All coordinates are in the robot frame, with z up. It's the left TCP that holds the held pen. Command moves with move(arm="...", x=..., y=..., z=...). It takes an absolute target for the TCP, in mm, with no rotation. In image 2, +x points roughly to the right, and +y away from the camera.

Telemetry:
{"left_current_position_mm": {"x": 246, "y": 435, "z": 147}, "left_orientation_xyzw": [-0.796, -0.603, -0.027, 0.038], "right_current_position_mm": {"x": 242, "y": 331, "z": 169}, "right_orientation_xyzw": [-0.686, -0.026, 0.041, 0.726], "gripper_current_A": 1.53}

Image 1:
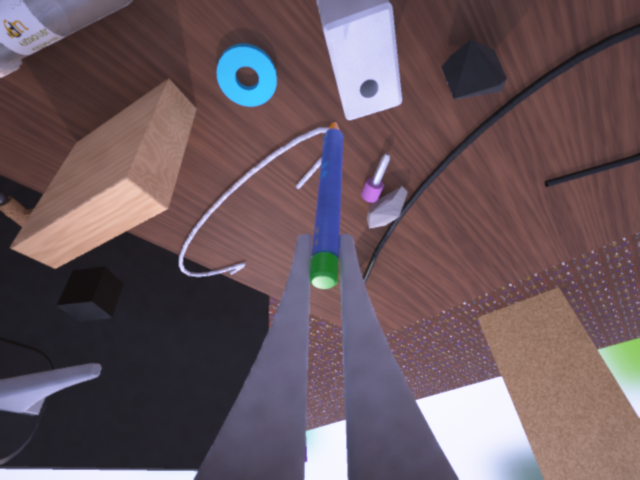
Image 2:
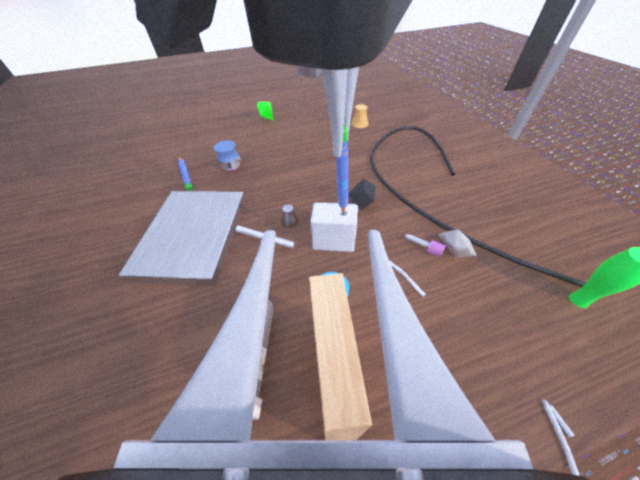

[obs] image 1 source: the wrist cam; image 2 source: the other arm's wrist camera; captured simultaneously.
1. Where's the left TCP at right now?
{"x": 246, "y": 435, "z": 147}

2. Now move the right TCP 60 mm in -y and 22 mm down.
move(arm="right", x=242, y=271, z=147)

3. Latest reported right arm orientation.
[-0.686, -0.026, 0.041, 0.726]
